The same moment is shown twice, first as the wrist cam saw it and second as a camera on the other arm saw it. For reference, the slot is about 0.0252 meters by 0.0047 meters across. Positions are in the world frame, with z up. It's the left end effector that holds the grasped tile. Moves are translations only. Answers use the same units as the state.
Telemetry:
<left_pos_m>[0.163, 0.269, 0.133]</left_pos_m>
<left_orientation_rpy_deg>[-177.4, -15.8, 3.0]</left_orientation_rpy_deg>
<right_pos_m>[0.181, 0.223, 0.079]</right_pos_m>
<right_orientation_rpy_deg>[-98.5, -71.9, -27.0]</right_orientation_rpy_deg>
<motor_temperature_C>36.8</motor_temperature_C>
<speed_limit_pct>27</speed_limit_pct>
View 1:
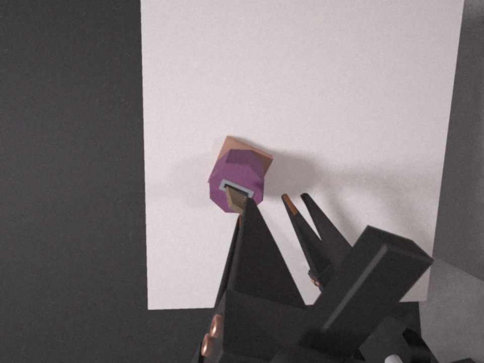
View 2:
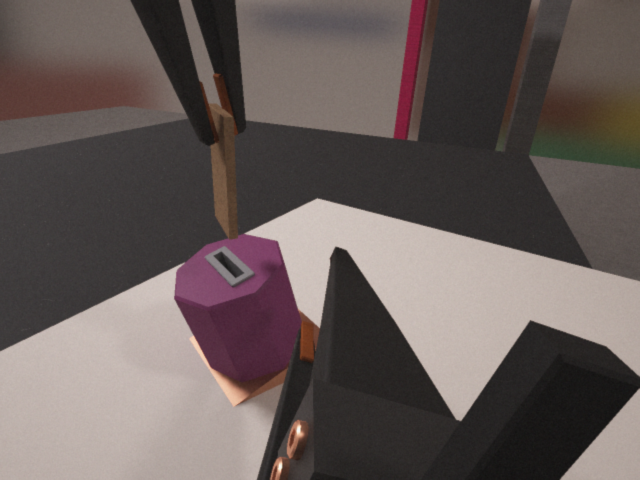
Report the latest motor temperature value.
36.8 C
